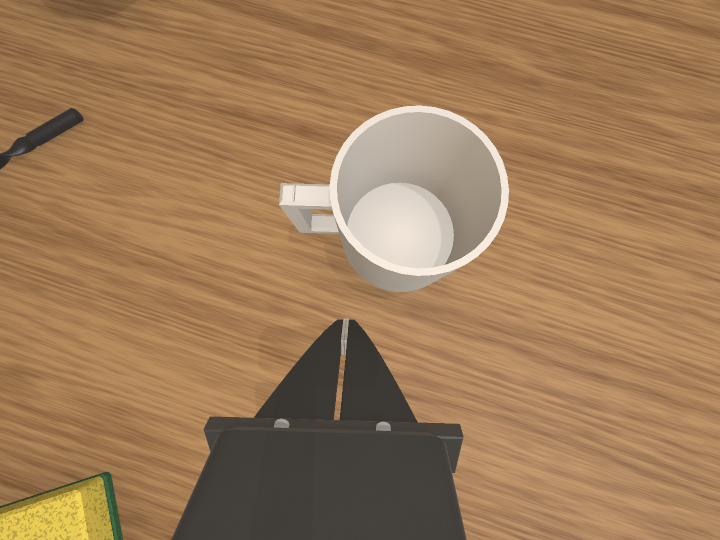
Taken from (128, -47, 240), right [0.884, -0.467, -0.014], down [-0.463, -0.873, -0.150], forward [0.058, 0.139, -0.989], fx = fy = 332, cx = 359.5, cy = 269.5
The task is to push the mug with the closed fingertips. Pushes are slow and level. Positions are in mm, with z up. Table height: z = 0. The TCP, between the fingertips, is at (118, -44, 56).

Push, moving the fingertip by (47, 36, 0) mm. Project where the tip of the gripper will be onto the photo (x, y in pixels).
(390, 228)

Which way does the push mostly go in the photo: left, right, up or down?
up

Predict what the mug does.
It slides along with almost no turn.

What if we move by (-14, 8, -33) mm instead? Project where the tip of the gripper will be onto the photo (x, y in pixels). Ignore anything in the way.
(324, 323)

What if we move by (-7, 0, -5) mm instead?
(336, 330)

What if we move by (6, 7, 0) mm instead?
(350, 308)

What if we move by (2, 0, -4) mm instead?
(349, 323)
